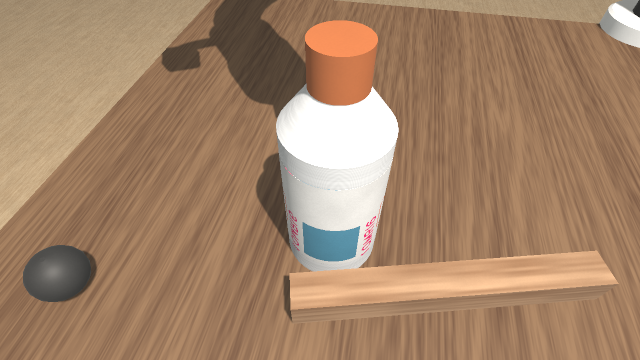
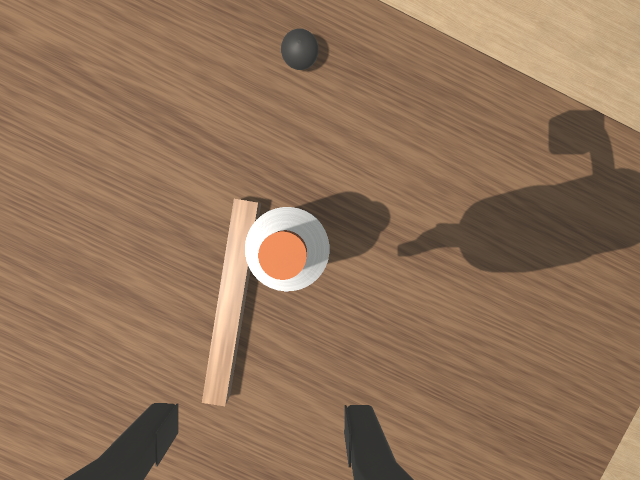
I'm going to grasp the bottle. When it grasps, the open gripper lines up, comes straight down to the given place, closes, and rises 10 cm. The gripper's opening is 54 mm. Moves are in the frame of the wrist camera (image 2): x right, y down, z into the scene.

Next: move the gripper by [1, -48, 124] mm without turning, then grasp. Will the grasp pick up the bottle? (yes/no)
yes

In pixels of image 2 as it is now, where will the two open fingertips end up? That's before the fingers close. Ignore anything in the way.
[247, 255] and [333, 256]

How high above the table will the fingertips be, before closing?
123 mm

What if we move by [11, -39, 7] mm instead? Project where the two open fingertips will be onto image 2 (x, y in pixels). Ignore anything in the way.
[216, 295] and [373, 297]

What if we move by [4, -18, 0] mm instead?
[190, 362] and [355, 363]
